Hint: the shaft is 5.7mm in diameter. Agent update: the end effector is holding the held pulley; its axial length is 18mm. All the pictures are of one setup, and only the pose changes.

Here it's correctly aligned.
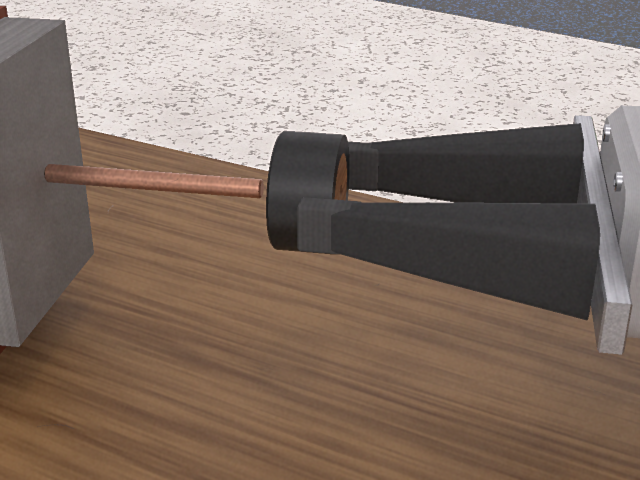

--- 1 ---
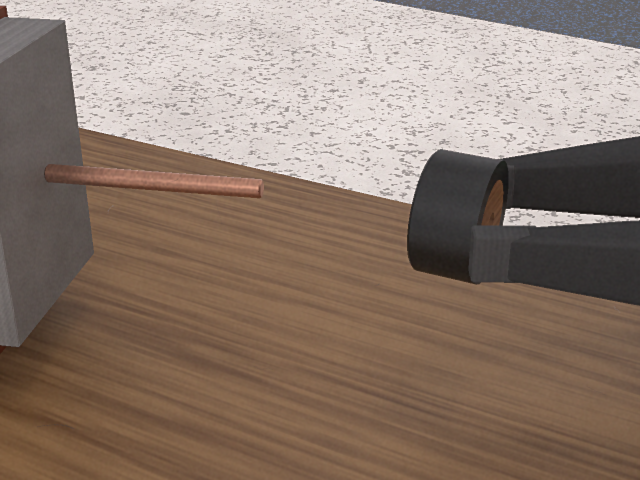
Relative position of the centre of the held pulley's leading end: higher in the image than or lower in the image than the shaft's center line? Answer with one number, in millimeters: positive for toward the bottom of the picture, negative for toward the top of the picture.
2.4

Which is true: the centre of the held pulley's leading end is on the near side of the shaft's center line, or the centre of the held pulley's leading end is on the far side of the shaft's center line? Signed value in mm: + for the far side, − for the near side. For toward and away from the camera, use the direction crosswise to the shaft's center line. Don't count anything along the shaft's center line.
-4.6
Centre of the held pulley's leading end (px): (427, 209)
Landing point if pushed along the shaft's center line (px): (258, 196)
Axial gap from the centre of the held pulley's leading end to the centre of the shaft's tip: 48.7 mm

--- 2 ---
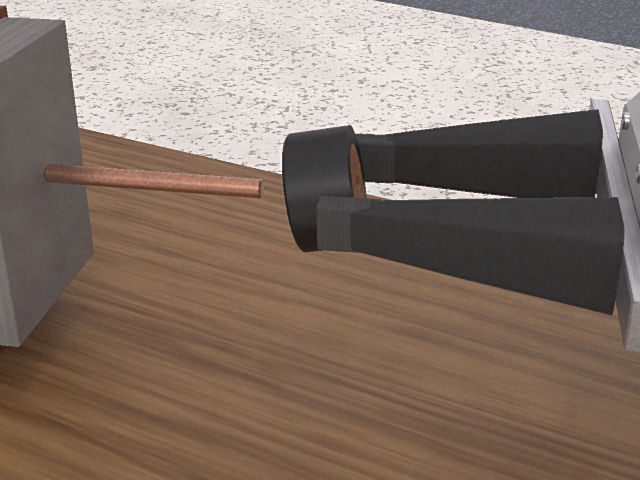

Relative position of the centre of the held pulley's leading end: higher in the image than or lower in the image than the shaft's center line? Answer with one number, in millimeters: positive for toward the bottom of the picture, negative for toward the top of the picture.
0.6

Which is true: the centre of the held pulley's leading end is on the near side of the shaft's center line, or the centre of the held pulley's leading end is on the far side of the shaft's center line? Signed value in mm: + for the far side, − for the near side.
-1.4
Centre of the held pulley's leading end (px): (295, 193)
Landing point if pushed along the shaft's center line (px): (260, 190)
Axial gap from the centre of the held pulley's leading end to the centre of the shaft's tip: 10.3 mm

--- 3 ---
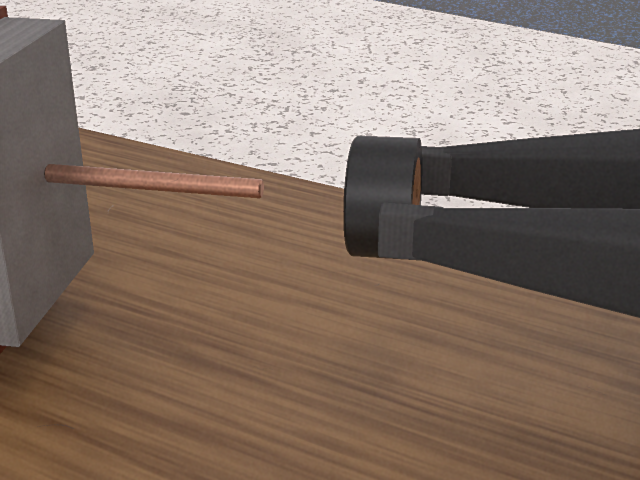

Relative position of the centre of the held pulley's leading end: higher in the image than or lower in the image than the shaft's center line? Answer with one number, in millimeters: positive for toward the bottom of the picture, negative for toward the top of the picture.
0.1

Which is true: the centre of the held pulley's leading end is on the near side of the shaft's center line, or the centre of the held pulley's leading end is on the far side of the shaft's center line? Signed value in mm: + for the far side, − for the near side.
-0.1
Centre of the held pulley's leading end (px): (352, 195)
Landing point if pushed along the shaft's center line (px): (262, 189)
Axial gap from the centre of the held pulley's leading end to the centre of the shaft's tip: 26.8 mm

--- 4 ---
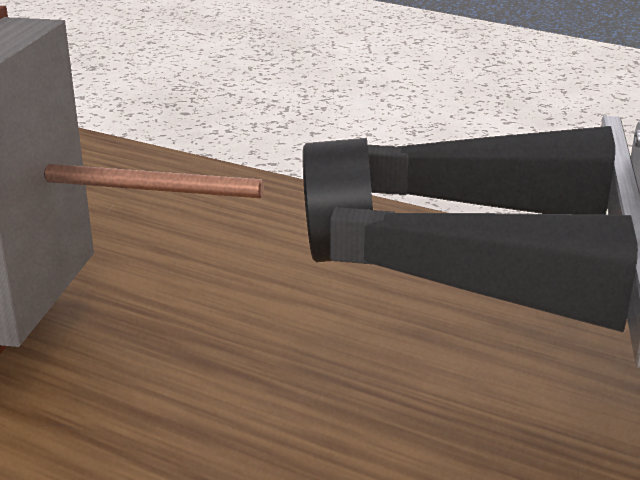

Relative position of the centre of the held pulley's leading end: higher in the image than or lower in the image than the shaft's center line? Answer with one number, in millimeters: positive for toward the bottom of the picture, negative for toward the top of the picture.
3.0

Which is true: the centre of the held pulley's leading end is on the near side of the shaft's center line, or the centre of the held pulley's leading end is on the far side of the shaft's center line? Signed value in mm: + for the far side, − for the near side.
-0.4
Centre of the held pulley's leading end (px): (308, 202)
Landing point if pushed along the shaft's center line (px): (261, 199)
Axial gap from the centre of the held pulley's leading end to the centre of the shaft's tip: 14.1 mm

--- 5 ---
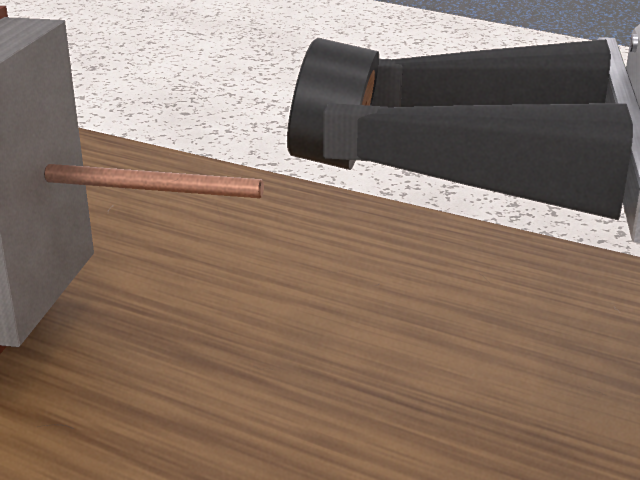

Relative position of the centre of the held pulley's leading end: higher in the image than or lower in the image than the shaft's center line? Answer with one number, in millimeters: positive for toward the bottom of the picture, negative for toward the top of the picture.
-27.4
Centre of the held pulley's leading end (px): (302, 96)
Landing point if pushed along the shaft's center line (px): (268, 94)
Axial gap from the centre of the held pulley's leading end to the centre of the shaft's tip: 10.3 mm

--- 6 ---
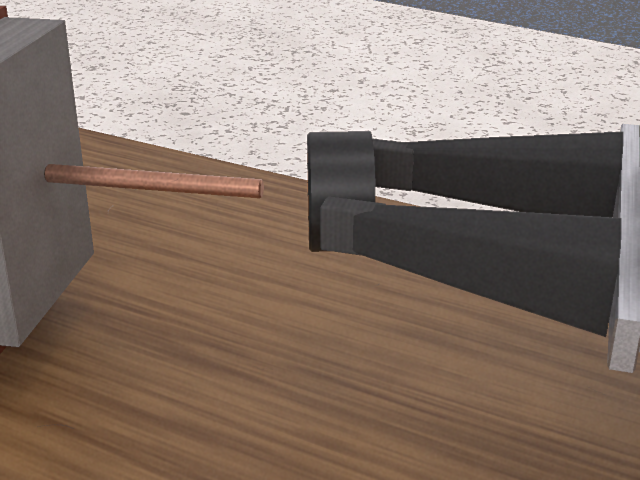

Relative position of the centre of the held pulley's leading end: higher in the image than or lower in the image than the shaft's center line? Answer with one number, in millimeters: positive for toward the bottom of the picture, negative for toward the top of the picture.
-0.1

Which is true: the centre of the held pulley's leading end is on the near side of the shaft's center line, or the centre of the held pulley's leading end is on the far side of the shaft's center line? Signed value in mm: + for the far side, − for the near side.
-0.1
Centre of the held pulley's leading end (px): (307, 192)
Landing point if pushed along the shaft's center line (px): (262, 188)
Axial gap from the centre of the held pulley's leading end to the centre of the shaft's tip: 13.6 mm
